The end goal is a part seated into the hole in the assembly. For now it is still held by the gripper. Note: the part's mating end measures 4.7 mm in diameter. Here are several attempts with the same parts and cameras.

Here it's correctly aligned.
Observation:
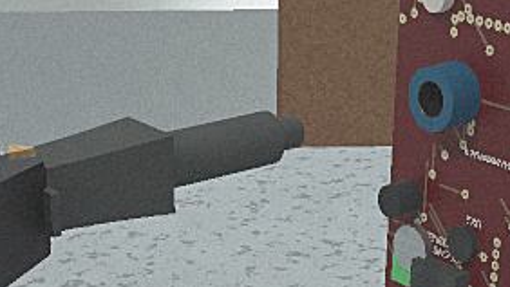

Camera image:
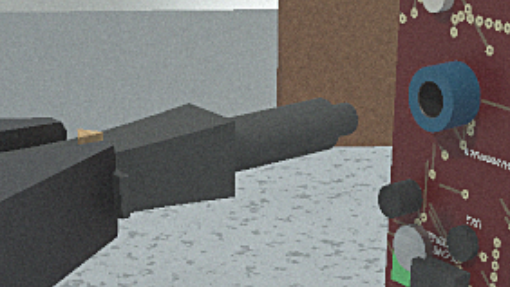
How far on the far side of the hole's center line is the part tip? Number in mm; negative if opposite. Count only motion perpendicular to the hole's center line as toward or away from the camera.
0.3
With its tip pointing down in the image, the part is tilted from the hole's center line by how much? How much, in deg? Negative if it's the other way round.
0.0
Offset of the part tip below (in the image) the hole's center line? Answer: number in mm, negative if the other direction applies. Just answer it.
-0.1
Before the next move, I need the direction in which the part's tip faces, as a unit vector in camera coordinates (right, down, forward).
[0.80, -0.31, 0.51]

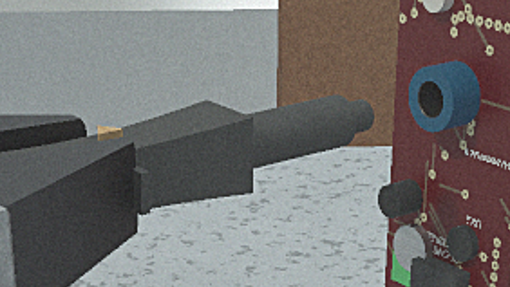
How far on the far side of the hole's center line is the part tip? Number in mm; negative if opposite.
0.1
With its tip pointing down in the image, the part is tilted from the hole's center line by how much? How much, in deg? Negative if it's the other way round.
-0.1
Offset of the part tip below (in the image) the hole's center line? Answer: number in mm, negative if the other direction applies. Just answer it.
0.0
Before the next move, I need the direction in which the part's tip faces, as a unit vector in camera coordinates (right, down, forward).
[0.80, -0.31, 0.51]

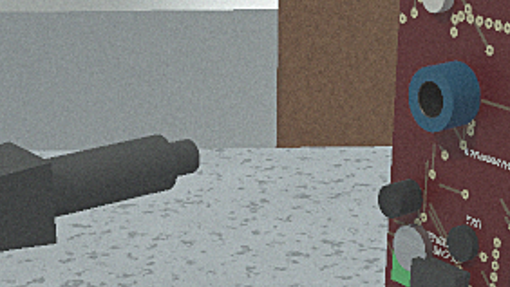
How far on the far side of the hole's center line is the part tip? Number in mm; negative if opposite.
-0.1
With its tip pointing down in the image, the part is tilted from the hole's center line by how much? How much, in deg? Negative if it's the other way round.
0.0
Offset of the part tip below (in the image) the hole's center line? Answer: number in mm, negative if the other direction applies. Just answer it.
0.0
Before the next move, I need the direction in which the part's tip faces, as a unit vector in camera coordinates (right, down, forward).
[0.80, -0.31, 0.51]

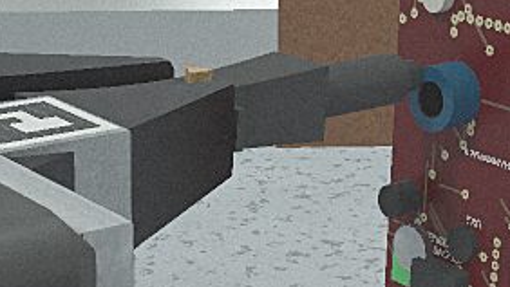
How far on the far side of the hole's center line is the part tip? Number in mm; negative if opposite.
2.5
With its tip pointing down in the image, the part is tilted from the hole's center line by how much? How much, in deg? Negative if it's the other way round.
0.9
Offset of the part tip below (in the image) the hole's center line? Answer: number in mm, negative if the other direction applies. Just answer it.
-4.3
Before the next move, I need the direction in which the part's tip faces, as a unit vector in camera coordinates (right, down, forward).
[0.73, -0.30, 0.61]

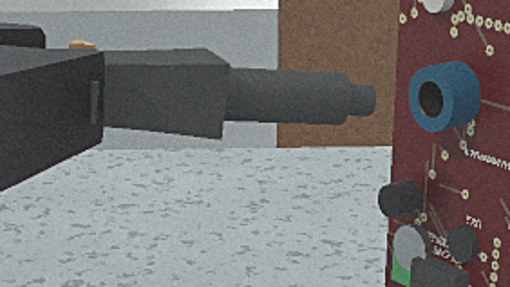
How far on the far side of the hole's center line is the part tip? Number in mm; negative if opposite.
0.9
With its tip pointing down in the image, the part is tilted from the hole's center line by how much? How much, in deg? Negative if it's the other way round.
13.5
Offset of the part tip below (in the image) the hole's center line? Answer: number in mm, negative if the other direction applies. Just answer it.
-1.9
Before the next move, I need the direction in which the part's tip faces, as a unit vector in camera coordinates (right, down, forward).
[0.94, -0.05, 0.35]
